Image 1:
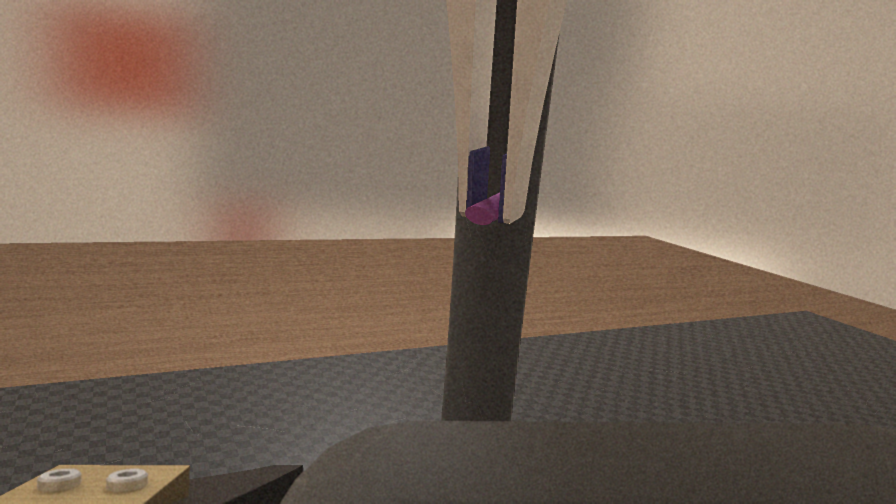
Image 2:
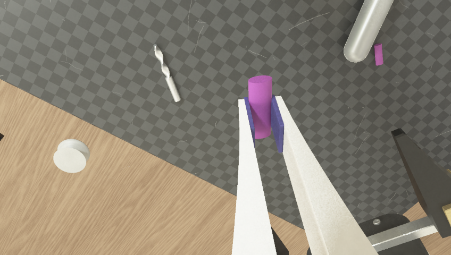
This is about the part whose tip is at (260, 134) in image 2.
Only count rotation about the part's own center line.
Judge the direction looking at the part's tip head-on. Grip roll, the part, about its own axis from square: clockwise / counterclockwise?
Clockwise
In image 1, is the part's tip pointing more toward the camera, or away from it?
Toward
